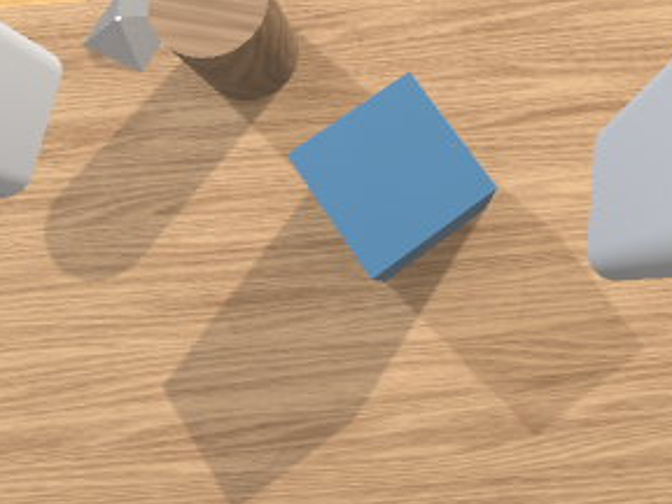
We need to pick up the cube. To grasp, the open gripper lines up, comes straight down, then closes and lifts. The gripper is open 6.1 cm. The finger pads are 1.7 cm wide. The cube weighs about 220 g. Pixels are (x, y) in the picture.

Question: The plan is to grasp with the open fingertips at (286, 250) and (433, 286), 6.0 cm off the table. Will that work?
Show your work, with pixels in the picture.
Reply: Way in: clear.
The fingers overlap it by 0.2 cm from their tips.
They meet a corner or a slope.
That's too steep for friction to hold.
Answer: No
